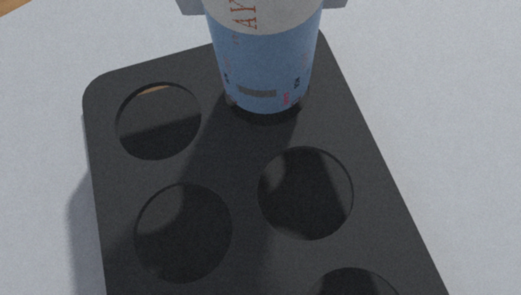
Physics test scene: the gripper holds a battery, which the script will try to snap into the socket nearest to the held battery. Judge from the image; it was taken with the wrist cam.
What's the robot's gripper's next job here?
It's lined up and straight, so guide it straight in.
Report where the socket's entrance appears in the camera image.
(266, 87)
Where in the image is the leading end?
(266, 75)
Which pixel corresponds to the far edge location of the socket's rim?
(265, 52)
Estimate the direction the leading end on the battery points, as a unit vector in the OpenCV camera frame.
[0.04, 0.36, 0.93]
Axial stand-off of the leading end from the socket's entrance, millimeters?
8.8 mm
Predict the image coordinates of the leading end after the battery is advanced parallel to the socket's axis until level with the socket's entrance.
(266, 87)
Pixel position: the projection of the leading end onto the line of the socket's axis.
(265, 75)
